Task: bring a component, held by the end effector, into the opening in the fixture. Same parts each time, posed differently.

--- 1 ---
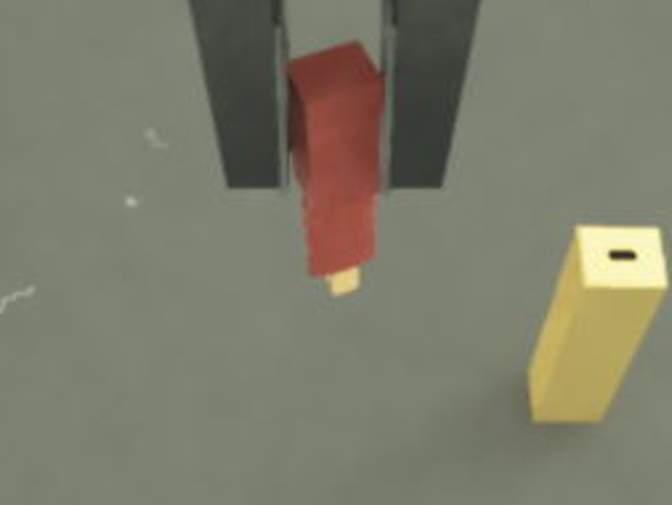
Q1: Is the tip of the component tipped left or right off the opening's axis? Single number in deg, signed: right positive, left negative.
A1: 3
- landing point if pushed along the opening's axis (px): (343, 290)
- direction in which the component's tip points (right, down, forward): [0.04, 0.50, 0.87]
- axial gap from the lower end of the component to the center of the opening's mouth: 1 mm

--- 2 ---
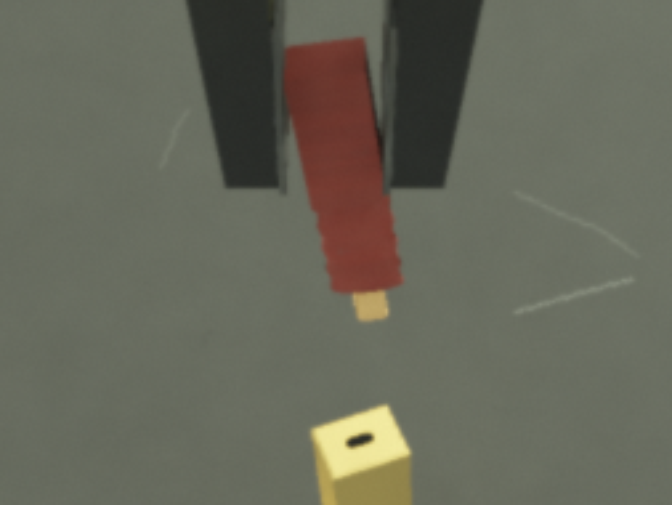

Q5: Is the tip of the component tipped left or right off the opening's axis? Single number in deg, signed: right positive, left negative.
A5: 5
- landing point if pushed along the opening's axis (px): (380, 429)
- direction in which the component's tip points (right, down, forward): [0.15, 0.64, 0.75]
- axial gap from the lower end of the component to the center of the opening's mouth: 22 mm

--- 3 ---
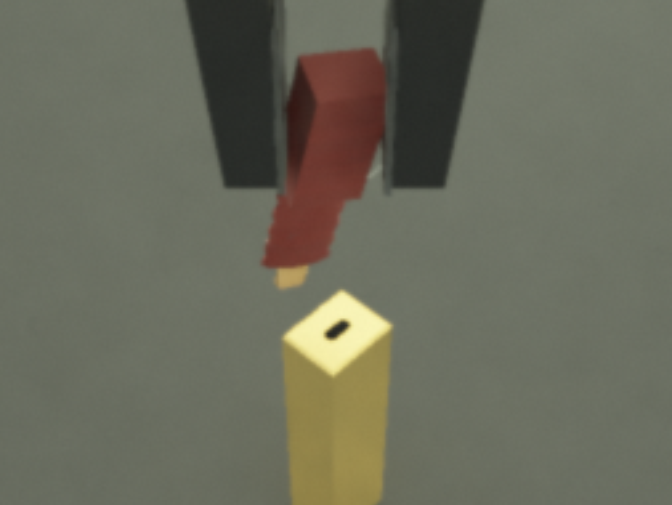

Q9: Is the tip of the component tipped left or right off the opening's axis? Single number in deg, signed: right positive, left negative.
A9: -10
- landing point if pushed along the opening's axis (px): (290, 321)
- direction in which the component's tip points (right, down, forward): [-0.18, 0.47, 0.86]
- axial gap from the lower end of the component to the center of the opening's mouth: 7 mm

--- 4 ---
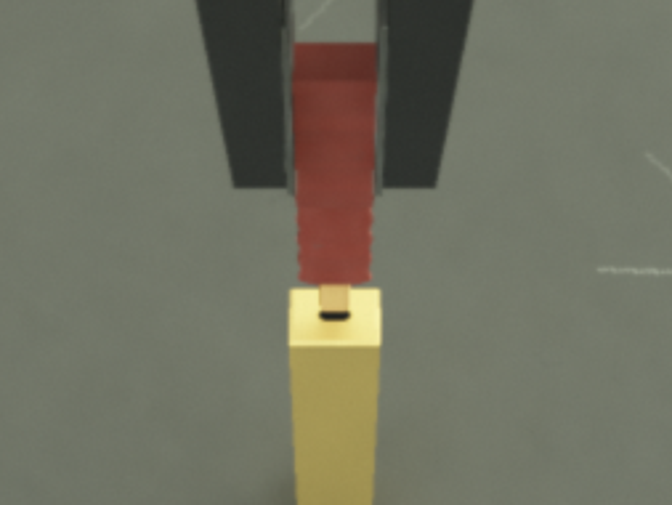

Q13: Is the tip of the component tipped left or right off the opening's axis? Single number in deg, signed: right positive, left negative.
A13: 0
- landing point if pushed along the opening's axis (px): (334, 314)
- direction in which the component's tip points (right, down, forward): [0.00, 0.60, 0.80]
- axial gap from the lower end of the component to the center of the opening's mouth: 1 mm

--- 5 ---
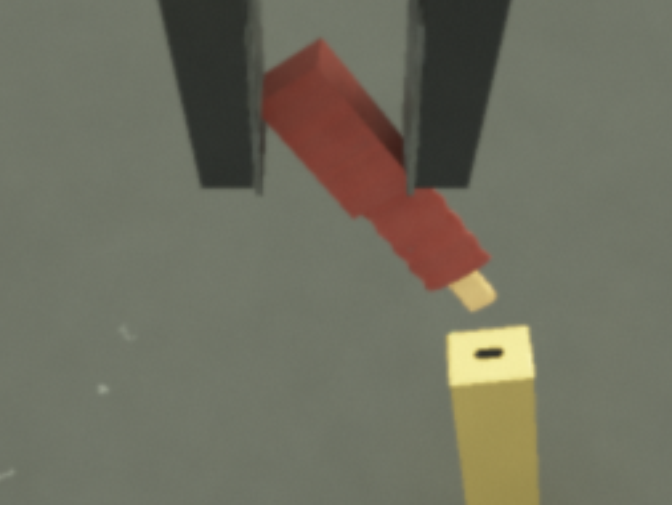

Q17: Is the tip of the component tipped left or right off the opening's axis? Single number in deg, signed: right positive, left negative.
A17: 27
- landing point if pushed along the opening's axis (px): (491, 397)
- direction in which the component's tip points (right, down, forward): [0.60, 0.59, 0.54]
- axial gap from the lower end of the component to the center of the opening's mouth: 17 mm
